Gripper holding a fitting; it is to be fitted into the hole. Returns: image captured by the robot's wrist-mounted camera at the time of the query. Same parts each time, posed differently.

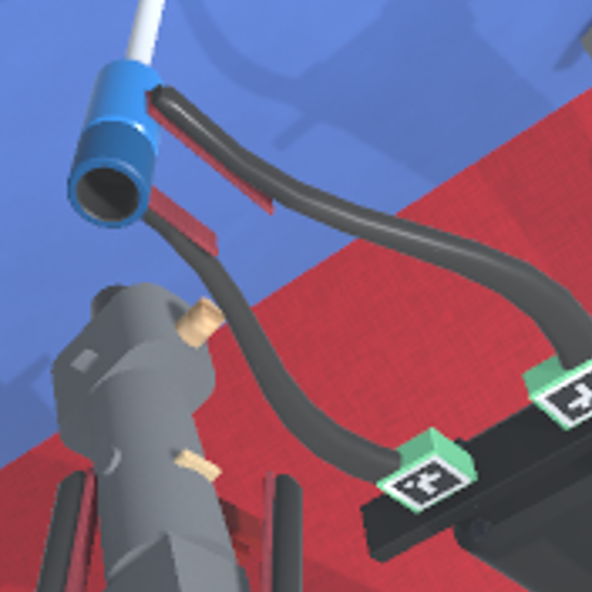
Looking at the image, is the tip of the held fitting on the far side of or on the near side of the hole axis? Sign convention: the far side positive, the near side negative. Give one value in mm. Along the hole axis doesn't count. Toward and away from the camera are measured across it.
7

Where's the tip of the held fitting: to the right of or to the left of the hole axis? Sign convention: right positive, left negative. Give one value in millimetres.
4

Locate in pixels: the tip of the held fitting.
(116, 305)

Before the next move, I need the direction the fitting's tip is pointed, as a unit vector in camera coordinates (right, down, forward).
[-0.24, -0.70, 0.68]

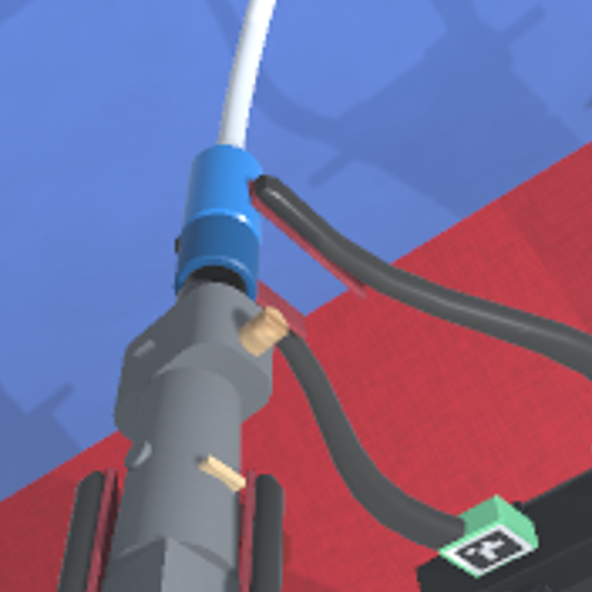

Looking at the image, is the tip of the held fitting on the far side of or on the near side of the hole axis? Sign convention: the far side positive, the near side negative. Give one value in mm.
0

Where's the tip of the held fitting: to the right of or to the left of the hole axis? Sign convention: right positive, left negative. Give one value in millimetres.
-2

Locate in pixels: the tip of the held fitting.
(202, 301)

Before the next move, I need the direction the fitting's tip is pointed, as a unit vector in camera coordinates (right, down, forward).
[0.00, -0.72, 0.69]

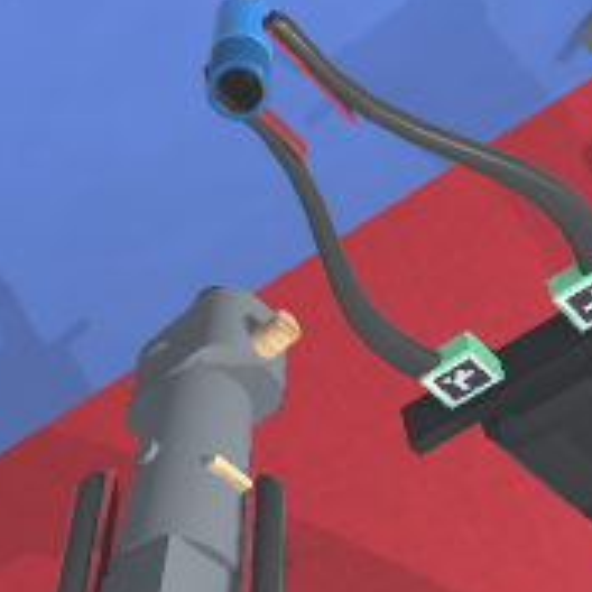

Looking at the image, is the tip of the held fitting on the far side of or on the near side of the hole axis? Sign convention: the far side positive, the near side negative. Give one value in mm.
-2

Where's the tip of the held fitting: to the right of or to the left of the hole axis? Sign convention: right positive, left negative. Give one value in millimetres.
0

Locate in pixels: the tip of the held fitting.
(218, 307)

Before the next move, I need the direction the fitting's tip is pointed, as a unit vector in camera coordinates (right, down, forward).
[0.04, -0.70, 0.71]

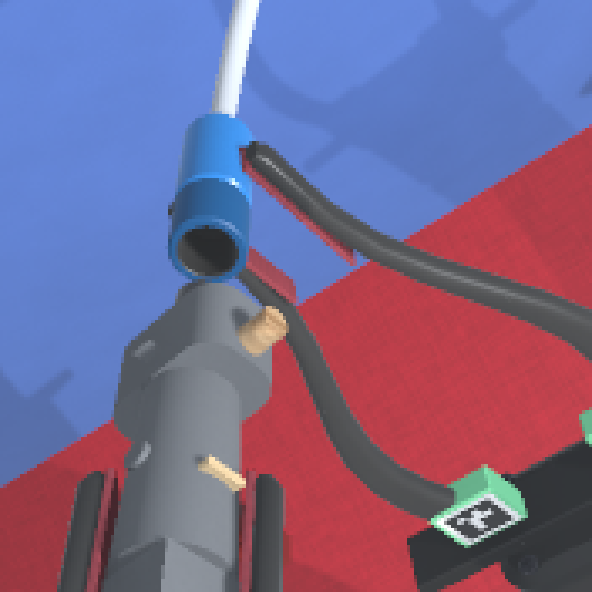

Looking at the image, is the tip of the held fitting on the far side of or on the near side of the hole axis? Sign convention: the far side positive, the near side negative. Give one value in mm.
0

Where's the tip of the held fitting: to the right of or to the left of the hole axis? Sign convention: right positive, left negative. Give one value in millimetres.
0

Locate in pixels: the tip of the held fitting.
(202, 300)

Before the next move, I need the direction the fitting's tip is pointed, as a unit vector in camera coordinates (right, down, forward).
[0.00, -0.72, 0.69]

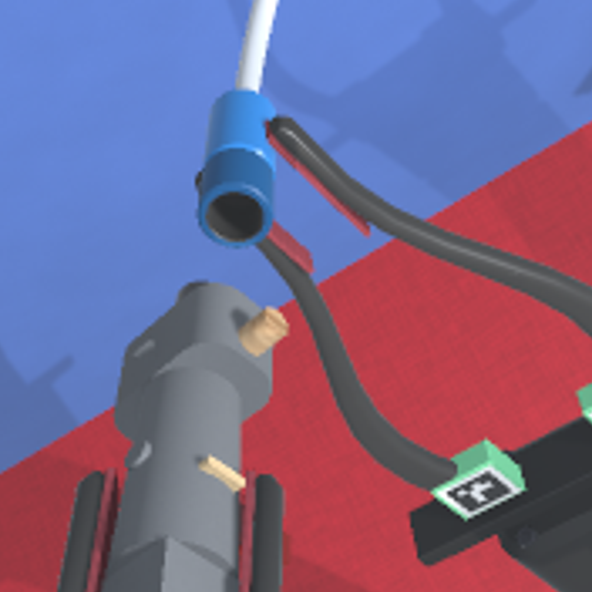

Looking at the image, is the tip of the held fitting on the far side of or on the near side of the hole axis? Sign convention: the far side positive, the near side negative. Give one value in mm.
-1

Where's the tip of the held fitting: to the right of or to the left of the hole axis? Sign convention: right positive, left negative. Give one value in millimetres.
-4

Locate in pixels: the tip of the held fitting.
(202, 301)

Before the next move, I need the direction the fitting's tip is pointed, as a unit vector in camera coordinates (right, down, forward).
[0.00, -0.72, 0.69]
